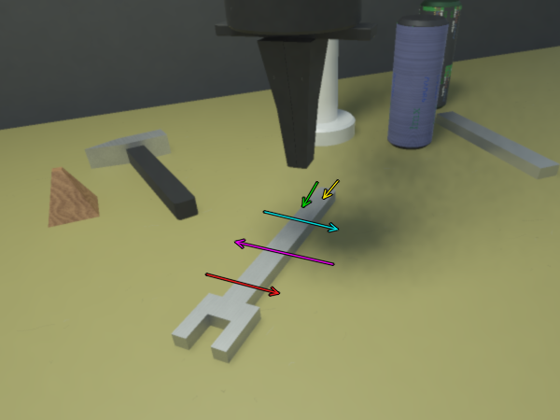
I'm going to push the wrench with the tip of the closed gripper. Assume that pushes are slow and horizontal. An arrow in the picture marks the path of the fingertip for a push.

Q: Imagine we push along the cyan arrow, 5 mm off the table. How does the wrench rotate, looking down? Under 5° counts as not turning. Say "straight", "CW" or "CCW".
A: CW
